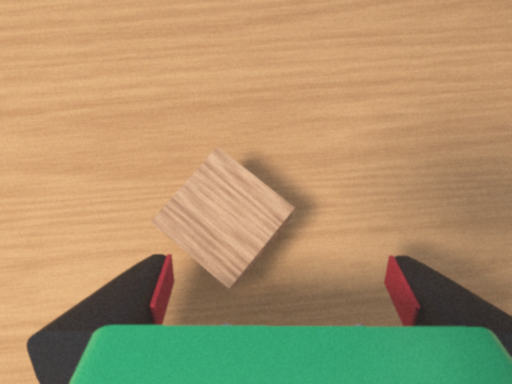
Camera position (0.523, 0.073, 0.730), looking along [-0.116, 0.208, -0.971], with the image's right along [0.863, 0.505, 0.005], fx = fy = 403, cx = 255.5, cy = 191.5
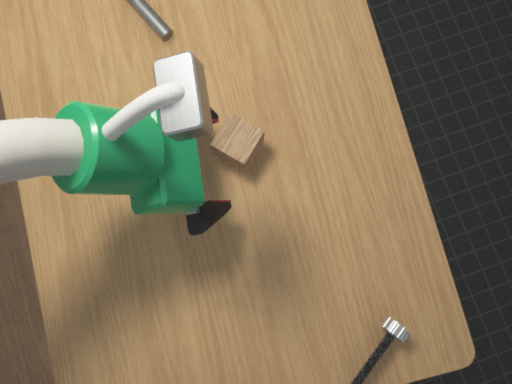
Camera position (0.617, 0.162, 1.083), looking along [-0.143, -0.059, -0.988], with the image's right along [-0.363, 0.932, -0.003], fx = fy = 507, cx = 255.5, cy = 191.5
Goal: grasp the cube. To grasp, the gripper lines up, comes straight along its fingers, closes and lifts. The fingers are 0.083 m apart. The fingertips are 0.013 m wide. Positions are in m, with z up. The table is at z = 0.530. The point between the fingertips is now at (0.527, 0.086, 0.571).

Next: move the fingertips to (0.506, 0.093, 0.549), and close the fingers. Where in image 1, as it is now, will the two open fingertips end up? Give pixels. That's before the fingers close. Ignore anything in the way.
(152, 230) and (335, 231)

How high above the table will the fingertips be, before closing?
0.019 m

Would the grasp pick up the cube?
Yes.

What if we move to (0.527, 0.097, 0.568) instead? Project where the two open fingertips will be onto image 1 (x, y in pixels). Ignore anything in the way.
(189, 243) and (396, 245)

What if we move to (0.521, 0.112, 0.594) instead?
(186, 187) and (422, 188)

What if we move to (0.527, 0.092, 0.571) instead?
(181, 253) and (392, 255)

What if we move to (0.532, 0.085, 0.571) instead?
(183, 275) and (396, 276)
